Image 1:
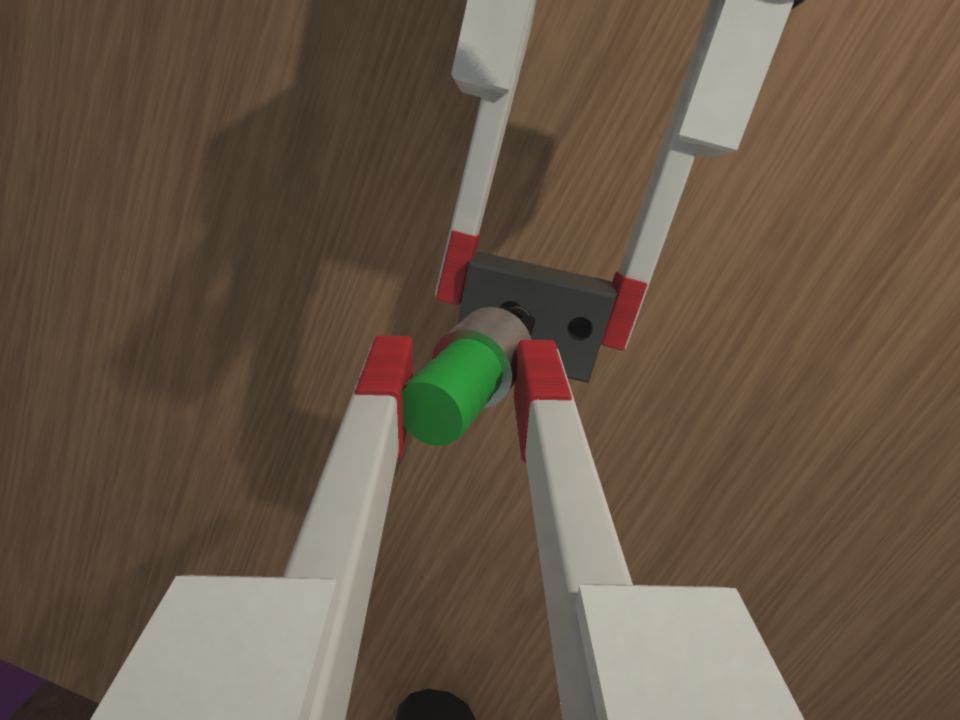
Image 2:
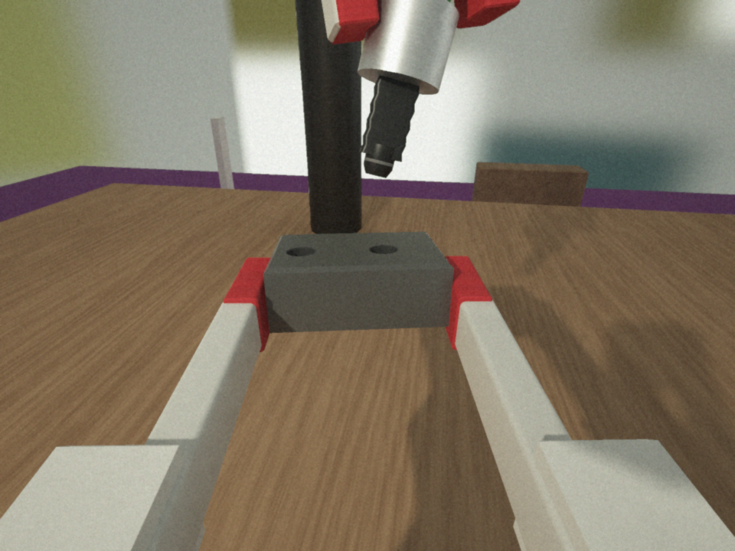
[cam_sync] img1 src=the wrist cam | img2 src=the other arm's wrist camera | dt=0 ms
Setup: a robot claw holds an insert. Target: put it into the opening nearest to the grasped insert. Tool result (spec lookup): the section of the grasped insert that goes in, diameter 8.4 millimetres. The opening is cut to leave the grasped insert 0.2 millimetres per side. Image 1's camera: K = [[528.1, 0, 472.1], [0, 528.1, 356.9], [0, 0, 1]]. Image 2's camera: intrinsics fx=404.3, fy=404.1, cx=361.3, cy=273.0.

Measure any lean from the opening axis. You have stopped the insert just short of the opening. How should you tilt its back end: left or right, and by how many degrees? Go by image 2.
Left, 14°
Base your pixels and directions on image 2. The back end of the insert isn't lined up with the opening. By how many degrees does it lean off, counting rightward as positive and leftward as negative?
+14°
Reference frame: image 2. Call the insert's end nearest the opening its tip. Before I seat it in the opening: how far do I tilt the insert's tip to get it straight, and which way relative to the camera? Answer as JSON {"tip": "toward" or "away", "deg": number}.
{"tip": "away", "deg": 7}
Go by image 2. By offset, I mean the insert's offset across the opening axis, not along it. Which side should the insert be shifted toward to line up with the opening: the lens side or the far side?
the far side
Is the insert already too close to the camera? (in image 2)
Yes
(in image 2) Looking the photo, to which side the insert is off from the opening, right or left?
Left
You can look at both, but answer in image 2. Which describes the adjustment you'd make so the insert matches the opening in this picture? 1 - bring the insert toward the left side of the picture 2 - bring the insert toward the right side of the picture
2
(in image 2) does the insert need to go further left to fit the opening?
no
